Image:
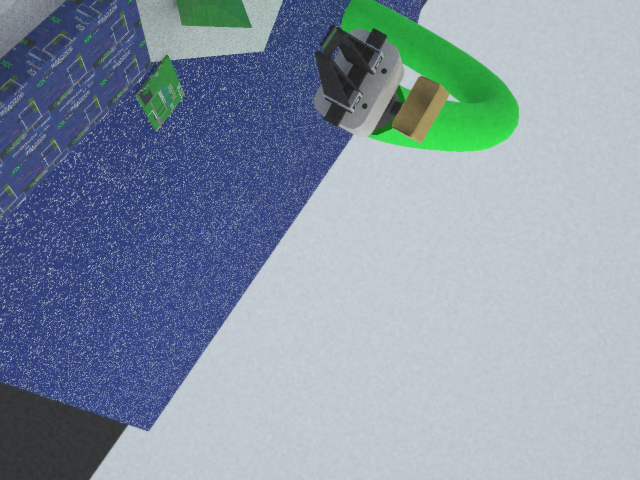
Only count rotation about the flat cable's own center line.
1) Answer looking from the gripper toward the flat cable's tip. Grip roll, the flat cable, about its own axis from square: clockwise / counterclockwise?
counterclockwise

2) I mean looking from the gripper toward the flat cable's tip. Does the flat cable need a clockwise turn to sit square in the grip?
yes

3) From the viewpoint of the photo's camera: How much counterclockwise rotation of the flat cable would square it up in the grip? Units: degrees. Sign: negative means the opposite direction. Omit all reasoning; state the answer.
+6
